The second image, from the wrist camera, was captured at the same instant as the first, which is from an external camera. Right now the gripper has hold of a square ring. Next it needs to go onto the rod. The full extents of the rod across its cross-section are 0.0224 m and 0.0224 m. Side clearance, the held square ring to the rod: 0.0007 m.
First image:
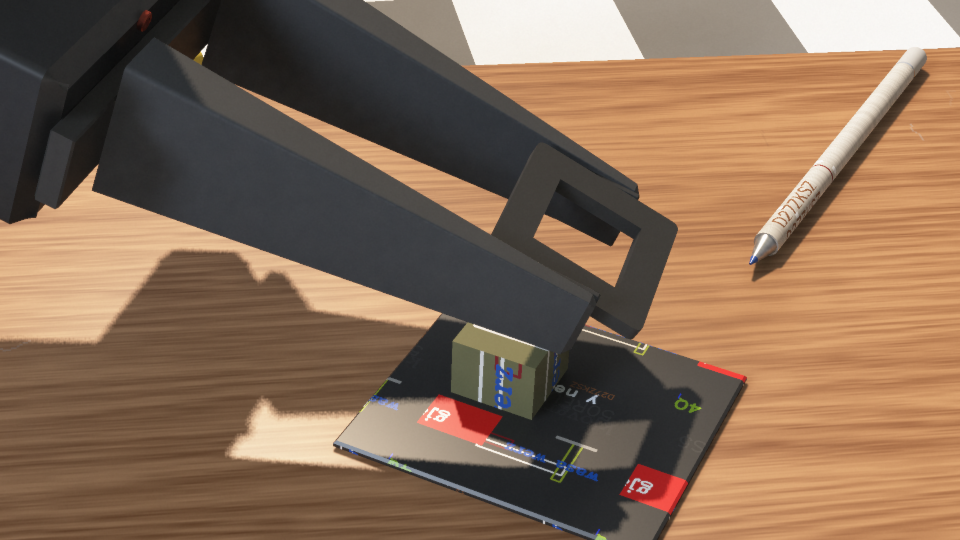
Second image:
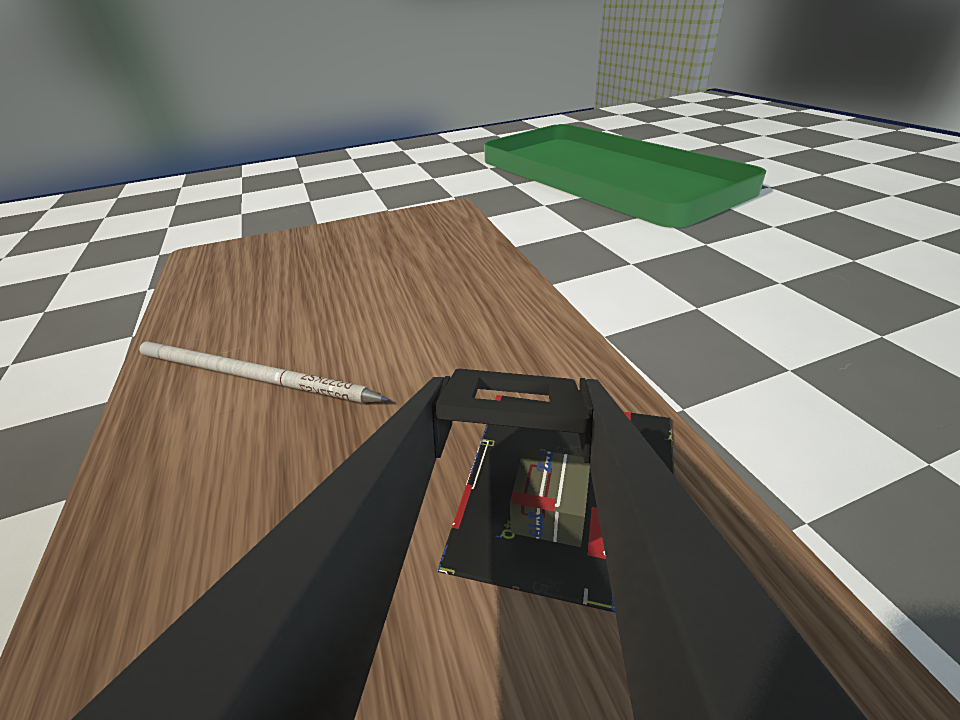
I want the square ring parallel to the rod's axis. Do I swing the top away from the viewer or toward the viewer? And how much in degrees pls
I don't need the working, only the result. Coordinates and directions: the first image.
11 degrees away
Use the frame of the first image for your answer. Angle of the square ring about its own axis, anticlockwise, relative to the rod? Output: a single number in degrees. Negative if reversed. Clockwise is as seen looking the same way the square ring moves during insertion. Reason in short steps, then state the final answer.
Across its bottom, its midline runs from (508, 199) to (652, 287)
Matched to the rod, that would run from (513, 191) to (648, 295)
So it's rolled about 9° anticlockwise
So: 9
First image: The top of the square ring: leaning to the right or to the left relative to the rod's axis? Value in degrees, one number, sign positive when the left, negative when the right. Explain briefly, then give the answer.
Bottom at (580, 243)
10 mm back along its center line: (599, 218)
If it were straight, that would be at (583, 210)
The difference has a component of 16.9 px to the right
At about 4.15 px/mm, that's 16.9 / 4.15 = 4.1 mm
Its top leans asin(4.1 / 10) = 24° that way, so its bottom points to the left
So: -24
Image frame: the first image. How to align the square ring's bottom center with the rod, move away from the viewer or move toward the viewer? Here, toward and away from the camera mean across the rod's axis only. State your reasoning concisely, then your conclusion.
The first image: bottom at (580, 243), rod at (512, 329)
The second image: bottom at (512, 403), rod at (551, 479)
Let g be the gap along the axis, d the offset away from the first image's camera, and s the offset to the right in the first image
s ≈ 15.1 mm
In the first image it looks 22.0 mm out along the axis: 0.78 g + 0.62 d - 0.01 s = 22.0
In the second image it looks -13.5 mm across the axis (right is positive): -0.96 d - 0.28 s = -13.5
Solving: g = 20.7 mm, d = 9.7 mm
So: toward
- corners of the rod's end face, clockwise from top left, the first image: (491, 292), (572, 318), (535, 368), (452, 341)
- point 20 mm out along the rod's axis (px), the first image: (516, 264)
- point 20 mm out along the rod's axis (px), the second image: (554, 436)
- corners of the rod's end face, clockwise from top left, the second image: (523, 447), (590, 458), (584, 516), (509, 502)
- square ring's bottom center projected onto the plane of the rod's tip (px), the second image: (513, 447)
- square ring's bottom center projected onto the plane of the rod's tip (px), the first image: (574, 310)
